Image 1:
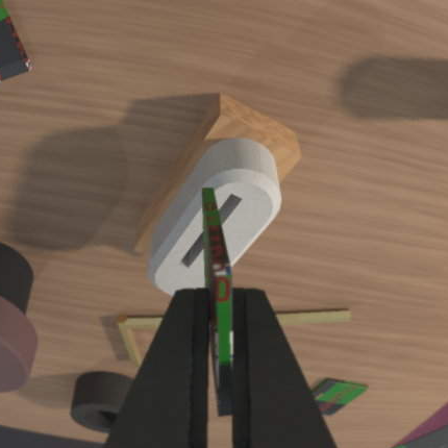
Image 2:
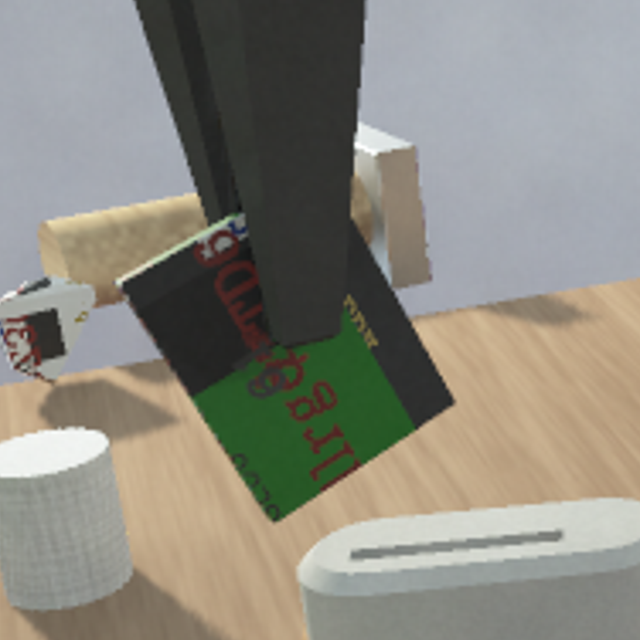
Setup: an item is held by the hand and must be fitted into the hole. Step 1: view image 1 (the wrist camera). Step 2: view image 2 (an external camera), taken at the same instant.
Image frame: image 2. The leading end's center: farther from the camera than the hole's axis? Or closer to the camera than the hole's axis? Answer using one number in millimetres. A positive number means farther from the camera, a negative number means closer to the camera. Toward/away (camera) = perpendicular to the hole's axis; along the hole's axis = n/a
-3.0

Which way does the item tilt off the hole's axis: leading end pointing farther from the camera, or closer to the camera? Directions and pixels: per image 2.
farther

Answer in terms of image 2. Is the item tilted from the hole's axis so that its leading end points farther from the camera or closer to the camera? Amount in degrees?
3 deg farther

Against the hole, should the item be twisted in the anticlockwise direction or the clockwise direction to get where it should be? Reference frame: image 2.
clockwise

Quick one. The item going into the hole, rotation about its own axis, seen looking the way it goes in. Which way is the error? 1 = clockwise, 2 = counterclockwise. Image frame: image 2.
2

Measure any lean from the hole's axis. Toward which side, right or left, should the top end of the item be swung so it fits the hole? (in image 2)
right

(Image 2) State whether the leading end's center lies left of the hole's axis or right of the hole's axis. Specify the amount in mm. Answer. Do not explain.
9.0 mm left

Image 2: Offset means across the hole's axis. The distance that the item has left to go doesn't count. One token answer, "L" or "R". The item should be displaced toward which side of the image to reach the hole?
R
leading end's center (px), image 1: (209,247)
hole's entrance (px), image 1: (208,233)
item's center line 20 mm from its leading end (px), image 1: (217,304)
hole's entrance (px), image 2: (457,545)
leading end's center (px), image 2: (365,460)
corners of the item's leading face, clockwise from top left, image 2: (268,520), (449,400), (457,403), (275,525)
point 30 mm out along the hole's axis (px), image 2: (429,310)
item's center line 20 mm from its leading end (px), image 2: (277,316)
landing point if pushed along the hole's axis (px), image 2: (380,569)
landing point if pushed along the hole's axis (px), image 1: (209,200)

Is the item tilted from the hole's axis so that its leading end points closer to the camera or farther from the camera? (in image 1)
farther
